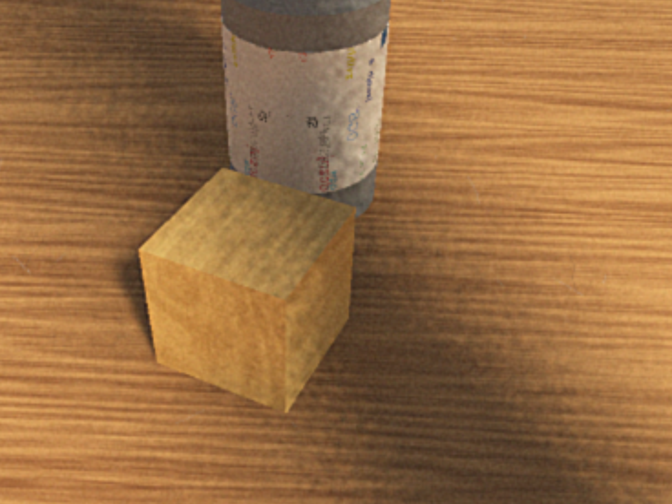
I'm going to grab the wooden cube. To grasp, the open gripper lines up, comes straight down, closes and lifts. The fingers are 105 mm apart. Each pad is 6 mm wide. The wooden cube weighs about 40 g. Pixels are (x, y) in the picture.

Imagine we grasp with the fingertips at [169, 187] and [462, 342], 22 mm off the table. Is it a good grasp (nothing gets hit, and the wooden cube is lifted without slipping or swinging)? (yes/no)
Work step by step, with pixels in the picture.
Way in: clear.
The fingers overlap it by 19 mm from their tips.
Width at the pads: 41 mm
Once gripped, the pads press on it head-on.
Weight: about 40 g
Center of mass: [253, 287], 18 mm horizontally from the middle of where it's gripped
The pads can hold that.
Answer: yes
